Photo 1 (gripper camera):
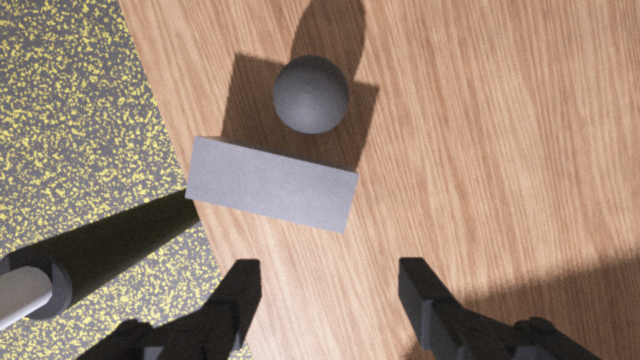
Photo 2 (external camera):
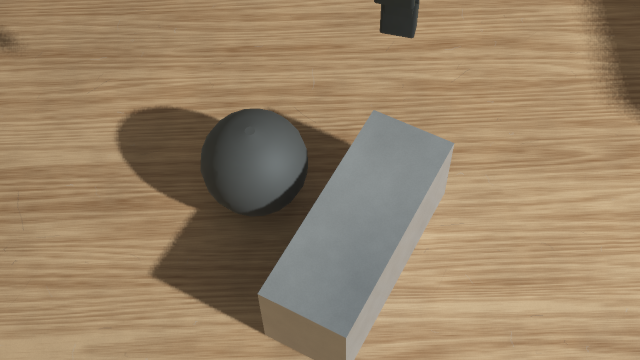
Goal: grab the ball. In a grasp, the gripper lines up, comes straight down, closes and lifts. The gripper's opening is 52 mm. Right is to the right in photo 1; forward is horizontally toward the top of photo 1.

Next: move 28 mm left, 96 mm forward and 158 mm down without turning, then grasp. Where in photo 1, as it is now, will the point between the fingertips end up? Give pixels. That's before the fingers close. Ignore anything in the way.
(296, 88)

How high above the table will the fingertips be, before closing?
48 mm

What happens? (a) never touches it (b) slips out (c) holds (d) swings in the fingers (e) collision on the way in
e
